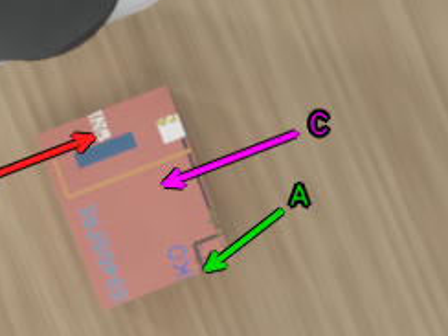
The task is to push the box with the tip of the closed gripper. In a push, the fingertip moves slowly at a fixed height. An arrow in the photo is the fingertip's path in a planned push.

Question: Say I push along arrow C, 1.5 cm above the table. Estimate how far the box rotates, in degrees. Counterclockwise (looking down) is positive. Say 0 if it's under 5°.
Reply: 0
